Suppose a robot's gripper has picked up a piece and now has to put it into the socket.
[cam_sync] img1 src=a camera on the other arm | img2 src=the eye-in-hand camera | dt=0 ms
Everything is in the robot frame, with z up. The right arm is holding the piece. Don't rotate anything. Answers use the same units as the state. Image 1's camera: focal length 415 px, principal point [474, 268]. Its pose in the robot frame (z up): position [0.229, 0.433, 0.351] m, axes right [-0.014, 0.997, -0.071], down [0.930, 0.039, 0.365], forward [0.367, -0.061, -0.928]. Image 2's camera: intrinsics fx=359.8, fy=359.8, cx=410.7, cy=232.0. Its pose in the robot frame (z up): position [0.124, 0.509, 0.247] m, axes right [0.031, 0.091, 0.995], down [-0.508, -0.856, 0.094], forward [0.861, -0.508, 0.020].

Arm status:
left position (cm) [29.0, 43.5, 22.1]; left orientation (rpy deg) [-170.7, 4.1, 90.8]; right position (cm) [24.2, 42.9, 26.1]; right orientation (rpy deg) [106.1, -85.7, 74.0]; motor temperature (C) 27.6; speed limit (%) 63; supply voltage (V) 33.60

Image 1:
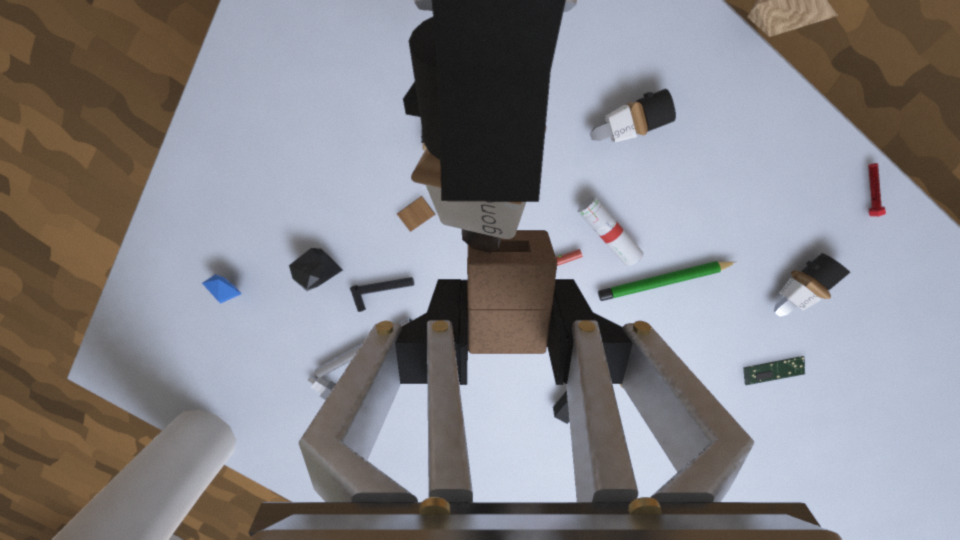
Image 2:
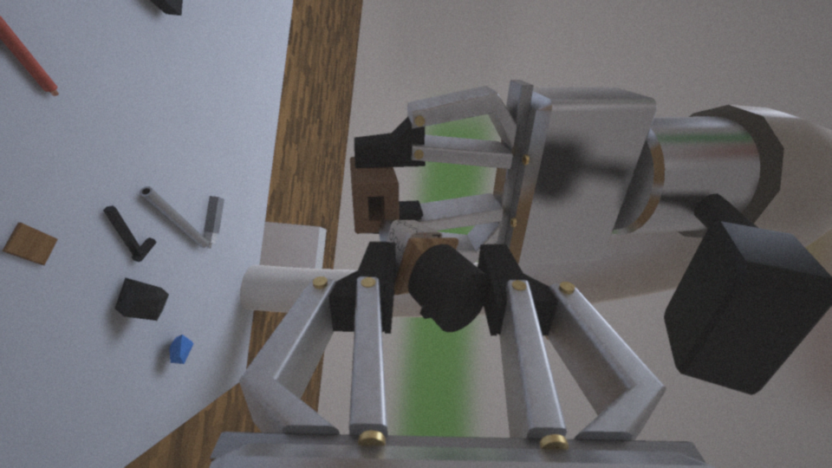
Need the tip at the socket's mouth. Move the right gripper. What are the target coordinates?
[24.2, 43.7, 25.8]
